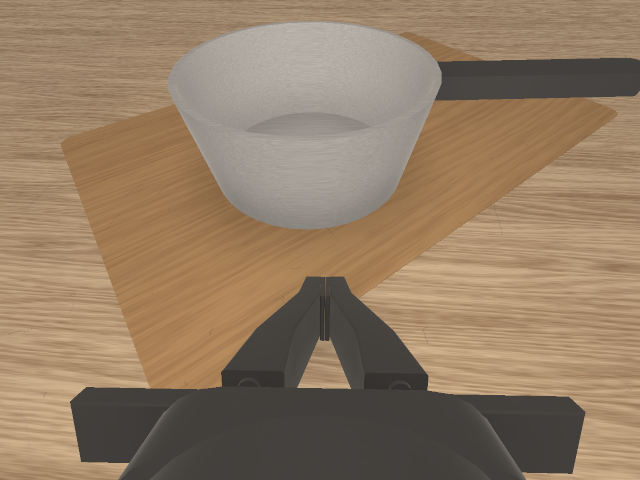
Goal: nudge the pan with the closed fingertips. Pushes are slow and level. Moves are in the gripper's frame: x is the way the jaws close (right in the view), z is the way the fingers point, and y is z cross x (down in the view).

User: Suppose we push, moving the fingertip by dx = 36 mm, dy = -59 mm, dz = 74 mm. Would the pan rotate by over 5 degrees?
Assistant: Yes
